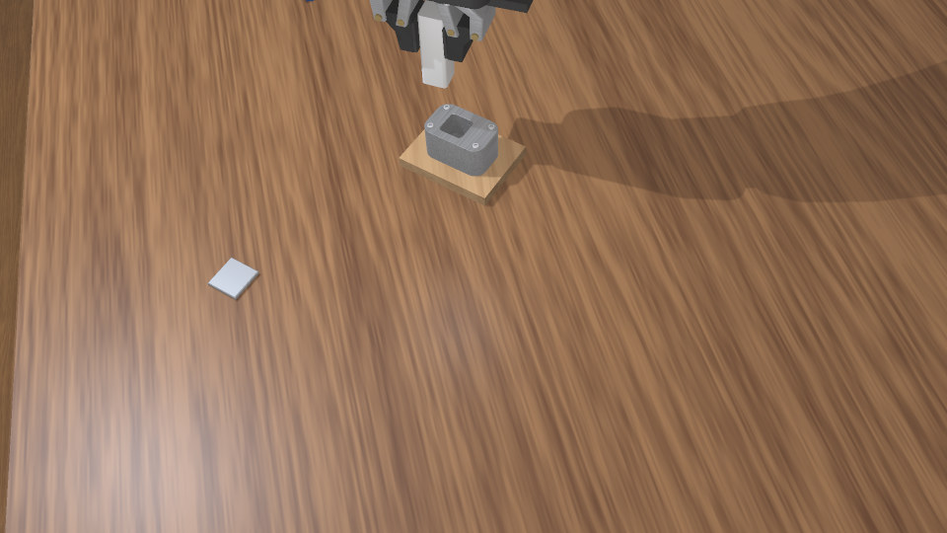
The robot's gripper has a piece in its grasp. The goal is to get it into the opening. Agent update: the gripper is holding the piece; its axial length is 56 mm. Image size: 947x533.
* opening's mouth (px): (456, 125)
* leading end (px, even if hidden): (438, 77)
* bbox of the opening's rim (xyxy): [438, 112, 474, 138]
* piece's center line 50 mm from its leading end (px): (435, 17)
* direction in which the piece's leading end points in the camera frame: [0.01, 0.56, 0.83]
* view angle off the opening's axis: 44.1 degrees
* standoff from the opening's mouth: 39.6 mm
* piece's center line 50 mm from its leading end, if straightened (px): (433, 16)
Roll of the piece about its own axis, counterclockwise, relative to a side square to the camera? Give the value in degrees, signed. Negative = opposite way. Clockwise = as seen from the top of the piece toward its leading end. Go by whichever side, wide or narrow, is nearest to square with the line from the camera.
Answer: -22.8
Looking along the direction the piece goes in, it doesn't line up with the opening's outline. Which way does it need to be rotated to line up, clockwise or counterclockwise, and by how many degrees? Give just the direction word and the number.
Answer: clockwise 13.2
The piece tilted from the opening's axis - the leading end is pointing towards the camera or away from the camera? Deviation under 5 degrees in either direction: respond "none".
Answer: none
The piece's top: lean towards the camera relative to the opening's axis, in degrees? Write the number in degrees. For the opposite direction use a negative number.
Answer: 0.9
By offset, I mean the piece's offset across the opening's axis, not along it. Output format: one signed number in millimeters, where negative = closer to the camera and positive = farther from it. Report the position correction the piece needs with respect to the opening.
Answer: -6.2
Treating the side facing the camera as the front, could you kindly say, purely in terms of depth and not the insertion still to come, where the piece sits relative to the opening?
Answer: Behind it
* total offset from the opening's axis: 11.4 mm
